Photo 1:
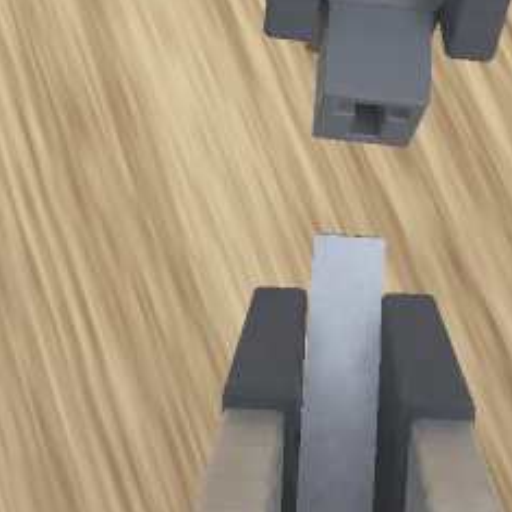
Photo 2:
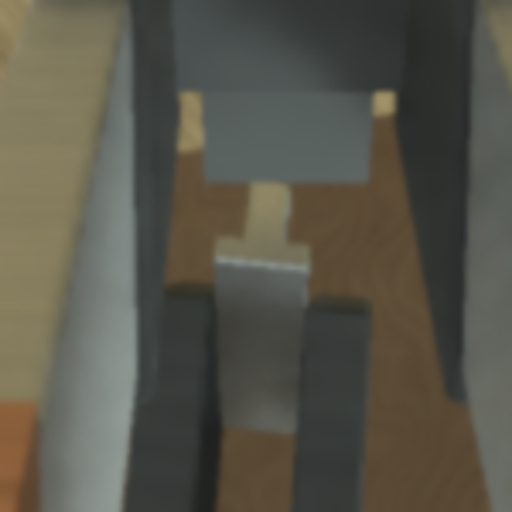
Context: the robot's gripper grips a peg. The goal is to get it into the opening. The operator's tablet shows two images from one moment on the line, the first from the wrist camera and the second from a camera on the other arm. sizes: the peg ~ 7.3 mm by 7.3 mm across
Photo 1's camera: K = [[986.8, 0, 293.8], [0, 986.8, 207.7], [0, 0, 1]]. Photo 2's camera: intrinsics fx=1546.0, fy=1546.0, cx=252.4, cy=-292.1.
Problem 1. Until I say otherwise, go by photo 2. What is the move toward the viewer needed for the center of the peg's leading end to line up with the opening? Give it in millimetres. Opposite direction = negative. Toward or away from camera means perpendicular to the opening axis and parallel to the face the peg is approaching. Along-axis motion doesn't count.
1
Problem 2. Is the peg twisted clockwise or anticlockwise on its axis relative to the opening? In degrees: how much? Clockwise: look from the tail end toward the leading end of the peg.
anticlockwise, 6°
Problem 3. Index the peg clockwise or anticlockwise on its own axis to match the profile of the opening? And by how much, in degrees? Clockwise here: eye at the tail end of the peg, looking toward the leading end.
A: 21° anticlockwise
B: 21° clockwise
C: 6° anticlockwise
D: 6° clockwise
D
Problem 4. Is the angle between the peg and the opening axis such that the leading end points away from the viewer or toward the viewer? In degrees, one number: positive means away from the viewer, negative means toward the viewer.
-3
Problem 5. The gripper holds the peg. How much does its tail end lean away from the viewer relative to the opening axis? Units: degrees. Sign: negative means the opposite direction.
3
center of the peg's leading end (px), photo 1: (348, 244)
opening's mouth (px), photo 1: (368, 122)
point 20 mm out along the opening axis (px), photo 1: (359, 294)
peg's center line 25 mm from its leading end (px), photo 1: (334, 486)
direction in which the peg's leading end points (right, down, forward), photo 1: [0.07, -0.94, 0.32]
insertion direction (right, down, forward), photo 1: [0.07, -0.93, 0.37]
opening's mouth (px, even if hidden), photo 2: (284, 118)
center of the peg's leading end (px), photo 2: (265, 221)
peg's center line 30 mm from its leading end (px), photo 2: (264, 389)
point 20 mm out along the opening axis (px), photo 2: (281, 267)
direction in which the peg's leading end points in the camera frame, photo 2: [0.00, -0.74, -0.67]
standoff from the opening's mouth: 14 mm
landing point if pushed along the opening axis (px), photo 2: (266, 111)
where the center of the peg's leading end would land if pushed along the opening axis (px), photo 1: (355, 123)
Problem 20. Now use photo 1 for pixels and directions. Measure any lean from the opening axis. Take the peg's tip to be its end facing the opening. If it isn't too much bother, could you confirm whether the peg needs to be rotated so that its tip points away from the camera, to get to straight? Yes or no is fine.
Yes
